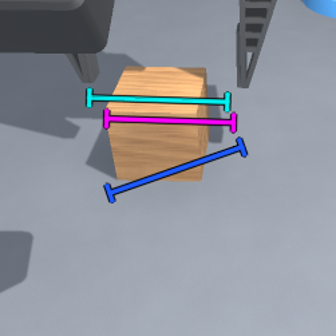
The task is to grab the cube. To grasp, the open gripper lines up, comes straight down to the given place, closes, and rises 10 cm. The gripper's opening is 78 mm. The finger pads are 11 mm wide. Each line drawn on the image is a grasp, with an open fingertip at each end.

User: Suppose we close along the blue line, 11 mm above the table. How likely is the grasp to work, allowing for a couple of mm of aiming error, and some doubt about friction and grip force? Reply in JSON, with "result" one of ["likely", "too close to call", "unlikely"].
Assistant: {"result": "unlikely"}
